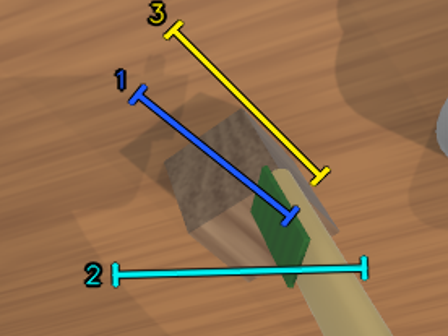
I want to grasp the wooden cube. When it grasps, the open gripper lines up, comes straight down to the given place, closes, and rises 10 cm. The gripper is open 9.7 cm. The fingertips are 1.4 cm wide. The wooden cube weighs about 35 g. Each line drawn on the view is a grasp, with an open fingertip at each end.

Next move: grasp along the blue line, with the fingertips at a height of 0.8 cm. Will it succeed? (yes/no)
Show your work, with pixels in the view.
Open fingertips: (137, 94) and (290, 216)
Way in: clear.
The fingers overlap it by 3.1 cm from their tips.
Width at the pads: 3.8 cm
Once gripped, the pads press on it head-on.
Weight: about 35 g
Center of mass: (245, 194), 0.1 cm horizontally from the middle of where it's gripped
The pads can hold that.
Answer: yes
